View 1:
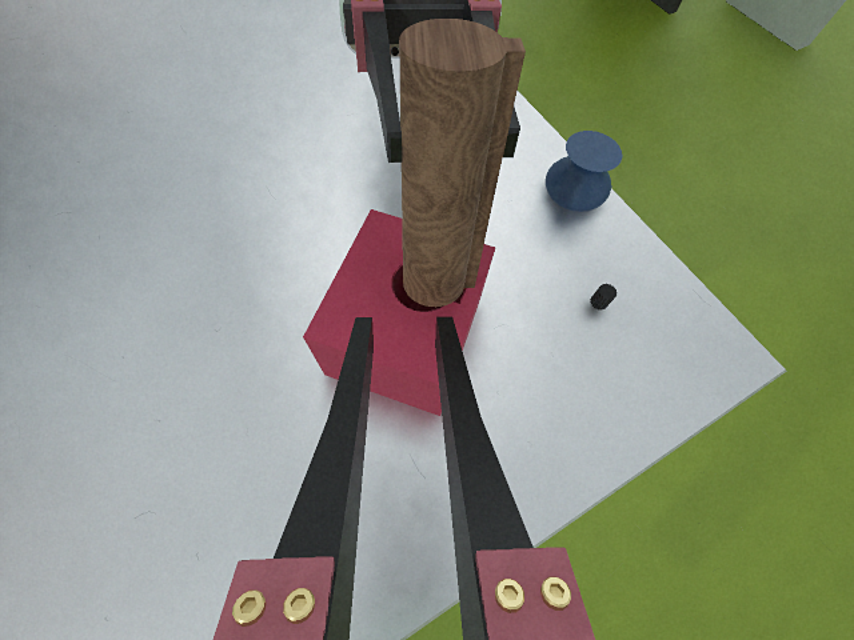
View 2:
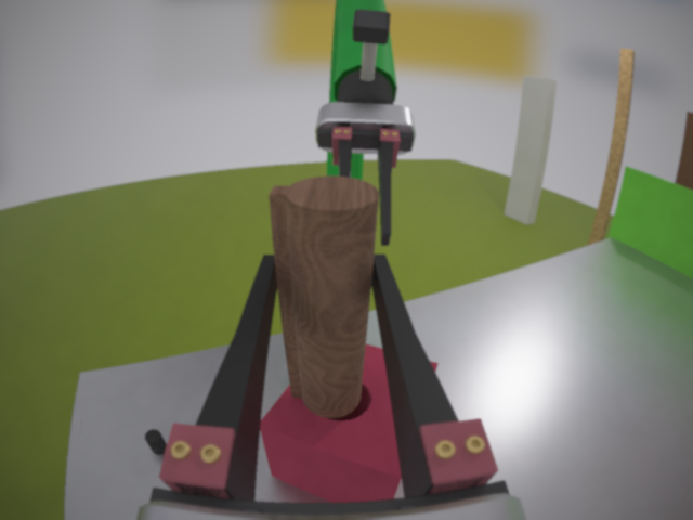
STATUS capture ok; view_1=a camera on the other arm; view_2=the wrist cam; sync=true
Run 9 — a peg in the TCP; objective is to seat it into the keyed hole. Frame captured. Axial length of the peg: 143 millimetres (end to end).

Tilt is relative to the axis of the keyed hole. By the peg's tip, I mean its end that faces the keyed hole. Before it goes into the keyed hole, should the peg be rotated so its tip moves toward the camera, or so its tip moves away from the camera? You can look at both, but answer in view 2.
It should be rotated so its tip moves toward the camera.
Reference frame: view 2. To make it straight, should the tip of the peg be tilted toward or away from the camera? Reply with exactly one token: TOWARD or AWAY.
TOWARD
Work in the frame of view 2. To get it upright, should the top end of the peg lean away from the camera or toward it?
away
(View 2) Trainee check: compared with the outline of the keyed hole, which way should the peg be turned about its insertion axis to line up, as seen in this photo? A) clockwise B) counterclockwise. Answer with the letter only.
A
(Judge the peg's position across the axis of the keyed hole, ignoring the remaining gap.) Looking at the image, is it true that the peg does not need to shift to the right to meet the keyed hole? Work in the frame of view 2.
No
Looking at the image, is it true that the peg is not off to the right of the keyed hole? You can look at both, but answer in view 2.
Yes
